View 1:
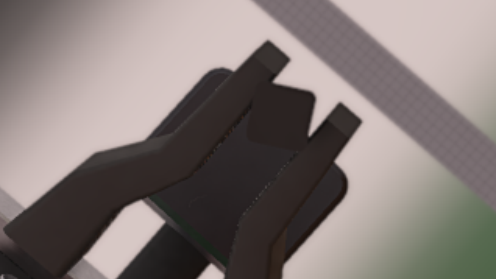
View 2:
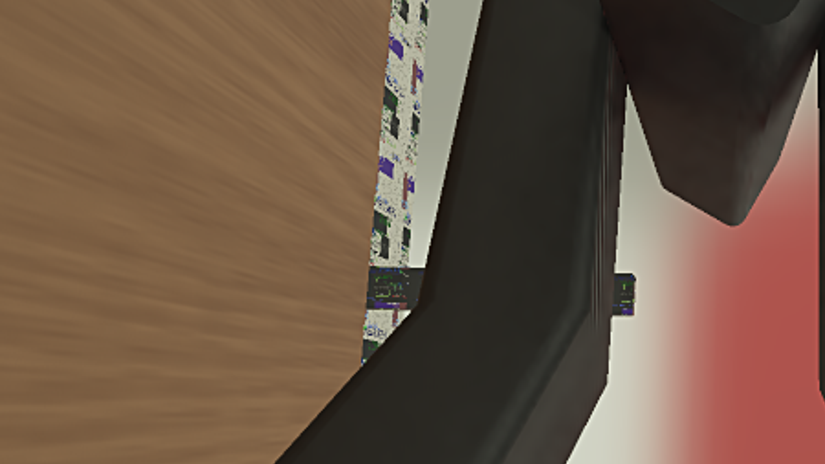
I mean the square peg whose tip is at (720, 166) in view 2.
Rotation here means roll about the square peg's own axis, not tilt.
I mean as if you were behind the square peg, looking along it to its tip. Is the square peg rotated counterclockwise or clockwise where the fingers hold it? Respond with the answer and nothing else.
clockwise

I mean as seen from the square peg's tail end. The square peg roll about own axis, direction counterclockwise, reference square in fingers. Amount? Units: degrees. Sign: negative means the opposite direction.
-28.3
